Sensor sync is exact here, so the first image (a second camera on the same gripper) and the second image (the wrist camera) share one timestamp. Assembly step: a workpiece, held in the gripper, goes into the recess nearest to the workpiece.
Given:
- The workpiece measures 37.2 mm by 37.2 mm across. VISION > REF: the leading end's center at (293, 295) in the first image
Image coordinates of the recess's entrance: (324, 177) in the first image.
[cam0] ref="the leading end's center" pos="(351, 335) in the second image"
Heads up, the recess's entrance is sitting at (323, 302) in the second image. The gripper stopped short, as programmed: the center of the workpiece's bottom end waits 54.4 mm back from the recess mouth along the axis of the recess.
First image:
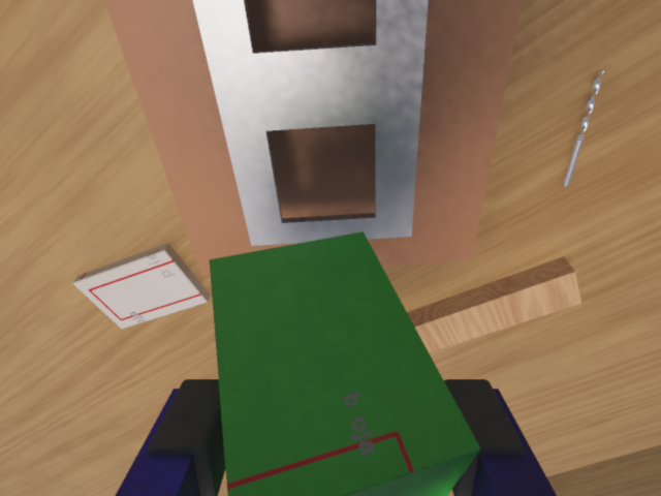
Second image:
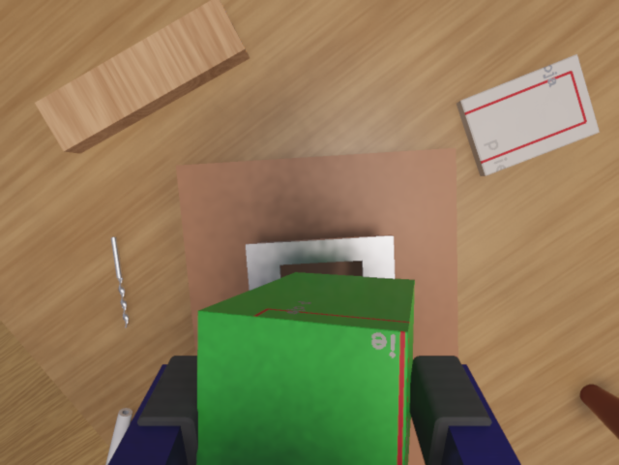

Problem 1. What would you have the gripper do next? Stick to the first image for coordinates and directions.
Swing the workpiece's rear end 16° left and 5° closer to the camera, pivoting on its leading end. Turn it 4° counterclockwise, as seen from its rear end. Shift the workpiece 7 mm right and 9 mm closer to the camera. Then push it straight in.
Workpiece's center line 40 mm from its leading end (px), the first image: (336, 445)
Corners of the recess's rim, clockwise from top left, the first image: (265, 130), (376, 123), (375, 217), (281, 223)
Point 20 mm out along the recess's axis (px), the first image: (324, 205)
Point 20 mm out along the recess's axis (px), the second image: (323, 318)
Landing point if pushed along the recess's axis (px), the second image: (341, 286)
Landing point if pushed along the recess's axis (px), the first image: (304, 196)
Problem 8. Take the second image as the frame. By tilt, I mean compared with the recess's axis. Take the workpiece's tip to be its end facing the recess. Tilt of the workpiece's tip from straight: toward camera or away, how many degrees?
Away, 8°
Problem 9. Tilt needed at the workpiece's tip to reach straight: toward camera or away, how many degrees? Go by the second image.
Toward, 8°
